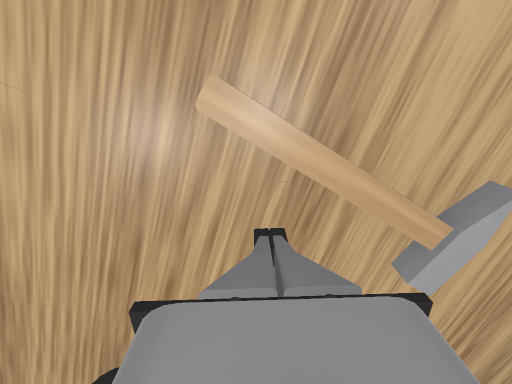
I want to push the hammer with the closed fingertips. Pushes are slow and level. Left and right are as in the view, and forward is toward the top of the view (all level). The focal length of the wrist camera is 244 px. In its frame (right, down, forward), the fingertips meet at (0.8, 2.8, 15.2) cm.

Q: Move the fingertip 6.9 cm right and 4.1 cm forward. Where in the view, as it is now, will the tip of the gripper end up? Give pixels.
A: (392, 171)

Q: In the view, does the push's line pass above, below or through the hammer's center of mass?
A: Above it

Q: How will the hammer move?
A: It slides, and turns clockwise by about 30° (seen from above).
